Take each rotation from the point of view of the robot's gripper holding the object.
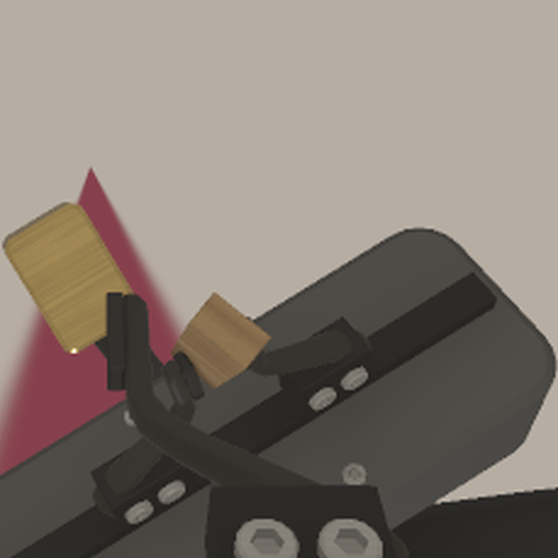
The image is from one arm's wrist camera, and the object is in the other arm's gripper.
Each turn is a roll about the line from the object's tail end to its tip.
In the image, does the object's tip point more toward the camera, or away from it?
Toward

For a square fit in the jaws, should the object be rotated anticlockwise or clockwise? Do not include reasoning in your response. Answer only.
Anticlockwise

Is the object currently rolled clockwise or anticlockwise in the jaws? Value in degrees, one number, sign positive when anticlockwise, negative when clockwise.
-19
